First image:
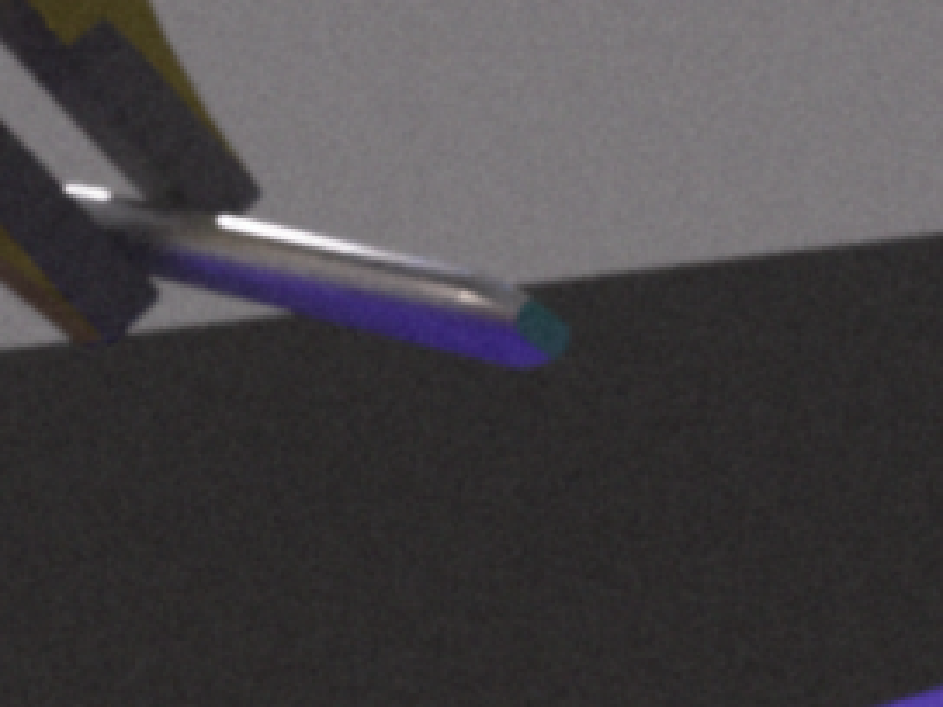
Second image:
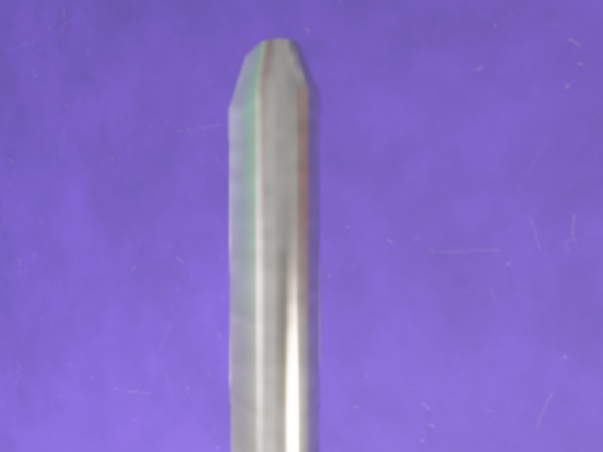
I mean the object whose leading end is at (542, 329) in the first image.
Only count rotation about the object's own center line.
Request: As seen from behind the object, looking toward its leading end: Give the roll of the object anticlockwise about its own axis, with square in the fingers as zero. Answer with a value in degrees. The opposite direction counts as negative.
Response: -22
